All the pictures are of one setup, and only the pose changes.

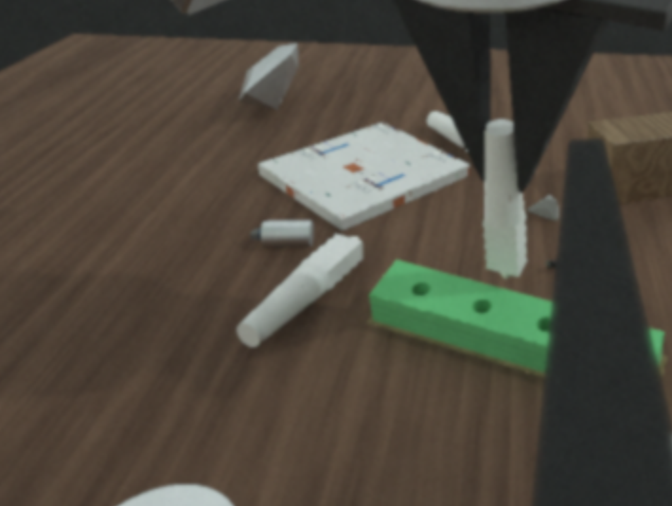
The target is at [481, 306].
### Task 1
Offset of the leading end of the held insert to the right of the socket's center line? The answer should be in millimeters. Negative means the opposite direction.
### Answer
10

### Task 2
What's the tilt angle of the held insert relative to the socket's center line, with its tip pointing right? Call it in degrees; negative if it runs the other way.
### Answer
1

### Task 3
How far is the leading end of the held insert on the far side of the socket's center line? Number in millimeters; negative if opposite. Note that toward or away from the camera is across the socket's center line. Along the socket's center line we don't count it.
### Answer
15
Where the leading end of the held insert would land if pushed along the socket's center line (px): [506, 277]

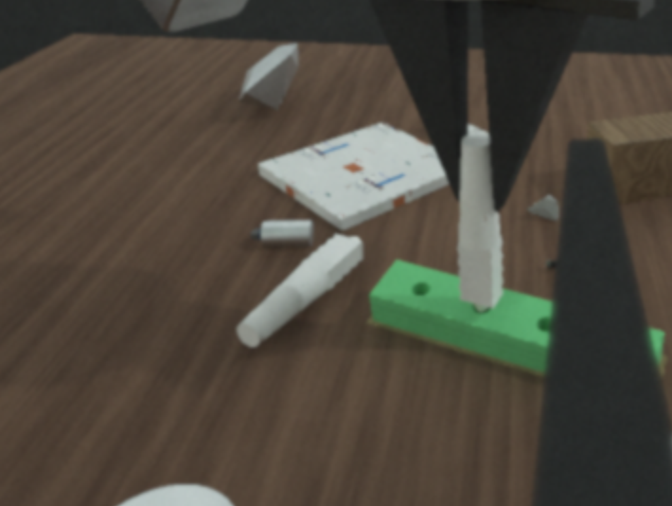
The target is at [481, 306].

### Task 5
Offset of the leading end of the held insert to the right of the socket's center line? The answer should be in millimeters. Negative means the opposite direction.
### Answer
0

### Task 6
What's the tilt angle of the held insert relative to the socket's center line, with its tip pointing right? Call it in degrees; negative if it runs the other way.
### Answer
-1

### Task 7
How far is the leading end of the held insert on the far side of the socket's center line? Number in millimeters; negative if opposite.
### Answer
-2
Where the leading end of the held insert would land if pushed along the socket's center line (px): [481, 309]
